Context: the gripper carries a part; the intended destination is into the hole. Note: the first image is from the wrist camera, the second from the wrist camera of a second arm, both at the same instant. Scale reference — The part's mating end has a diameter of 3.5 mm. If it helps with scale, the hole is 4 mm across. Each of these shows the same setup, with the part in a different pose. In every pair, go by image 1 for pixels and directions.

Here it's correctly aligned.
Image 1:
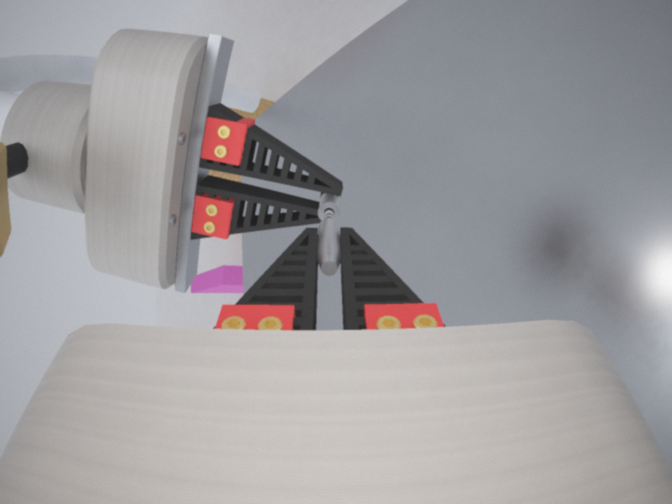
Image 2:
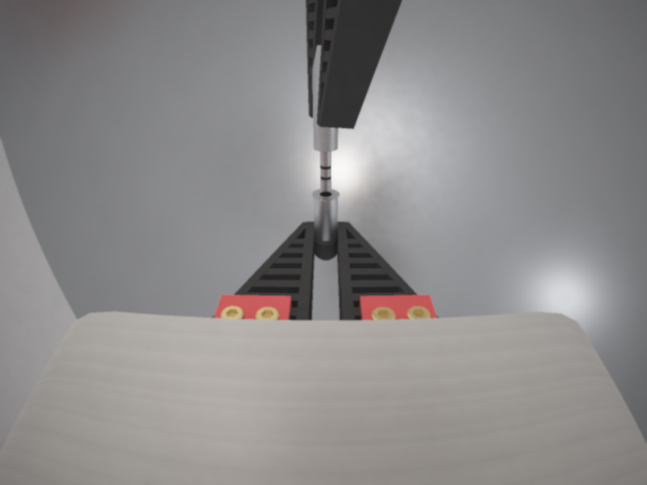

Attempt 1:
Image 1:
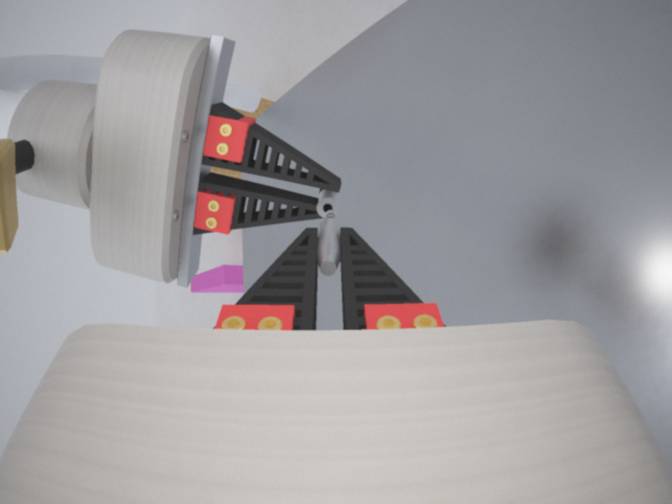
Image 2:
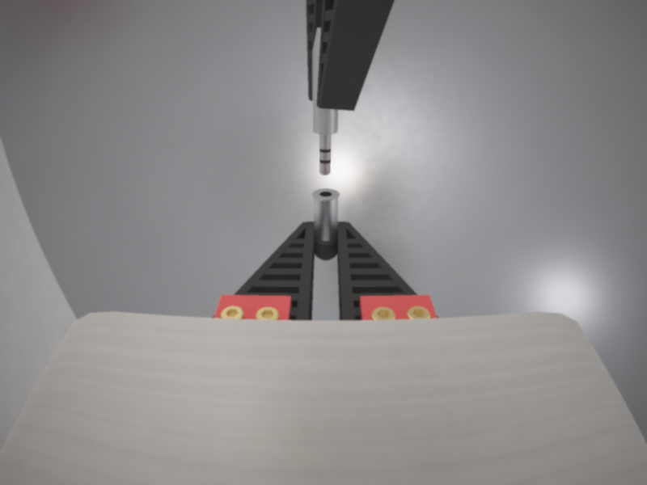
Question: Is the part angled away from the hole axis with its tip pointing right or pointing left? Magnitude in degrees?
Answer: right, 1 deg
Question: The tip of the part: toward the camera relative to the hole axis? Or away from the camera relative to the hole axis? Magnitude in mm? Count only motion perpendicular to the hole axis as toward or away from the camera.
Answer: away, 0.1 mm
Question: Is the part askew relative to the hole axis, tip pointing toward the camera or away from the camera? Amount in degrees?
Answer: 0 deg
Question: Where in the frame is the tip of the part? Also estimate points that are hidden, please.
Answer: (330, 213)
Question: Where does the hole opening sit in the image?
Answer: (327, 208)
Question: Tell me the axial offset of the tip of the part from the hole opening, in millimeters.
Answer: 6.4 mm

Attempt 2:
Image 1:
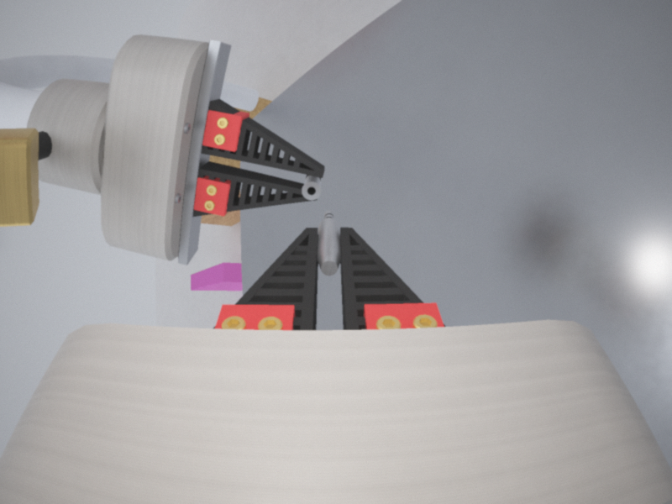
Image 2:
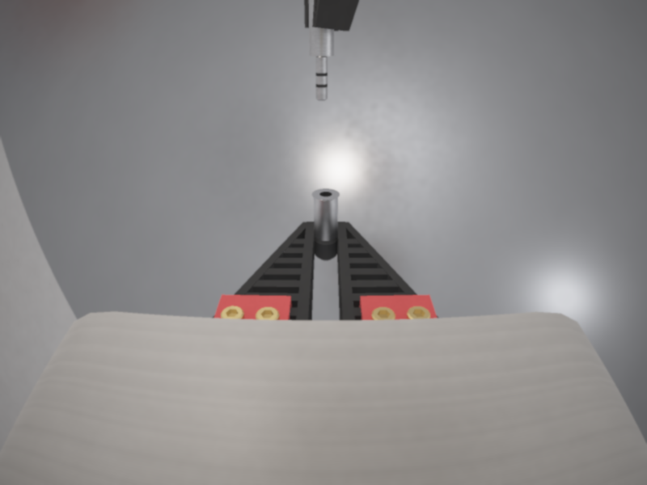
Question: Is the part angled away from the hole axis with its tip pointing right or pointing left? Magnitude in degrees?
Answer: 0 deg
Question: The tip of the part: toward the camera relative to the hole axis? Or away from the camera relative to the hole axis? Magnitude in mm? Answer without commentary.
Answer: away, 0.1 mm
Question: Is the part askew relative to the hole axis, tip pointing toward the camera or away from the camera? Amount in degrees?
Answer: 0 deg
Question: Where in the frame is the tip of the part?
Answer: (329, 213)
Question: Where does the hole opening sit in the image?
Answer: (311, 190)
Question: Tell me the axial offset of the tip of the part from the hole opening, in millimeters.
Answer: 28.6 mm

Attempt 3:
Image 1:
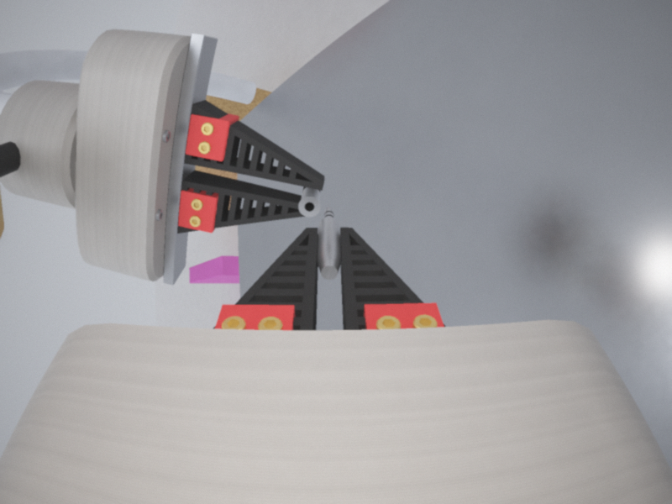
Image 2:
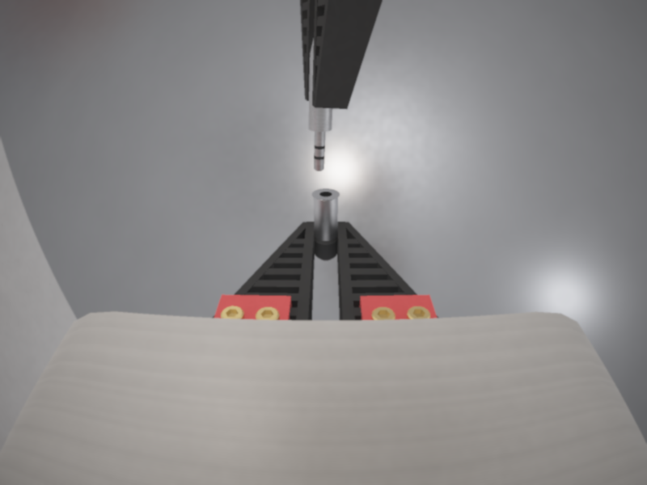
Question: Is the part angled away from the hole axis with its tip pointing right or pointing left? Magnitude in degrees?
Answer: 0 deg
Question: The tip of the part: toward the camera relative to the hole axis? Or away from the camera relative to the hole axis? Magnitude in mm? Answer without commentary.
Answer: toward, 0.9 mm
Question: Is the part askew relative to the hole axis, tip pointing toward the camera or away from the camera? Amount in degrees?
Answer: toward, 2 deg
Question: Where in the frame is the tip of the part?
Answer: (329, 210)
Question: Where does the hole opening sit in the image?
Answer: (309, 206)
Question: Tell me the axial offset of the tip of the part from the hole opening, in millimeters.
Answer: 5.3 mm
